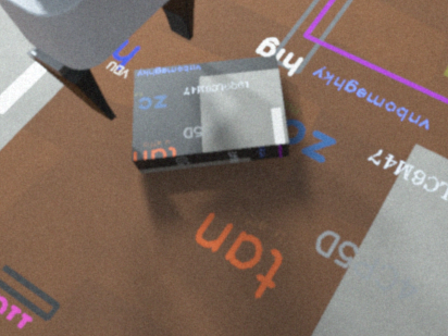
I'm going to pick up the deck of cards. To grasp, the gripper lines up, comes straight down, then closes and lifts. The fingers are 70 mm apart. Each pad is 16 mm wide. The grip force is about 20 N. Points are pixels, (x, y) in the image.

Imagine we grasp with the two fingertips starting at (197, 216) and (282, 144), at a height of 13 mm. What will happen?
A finger hits the deck of cards on the way in.
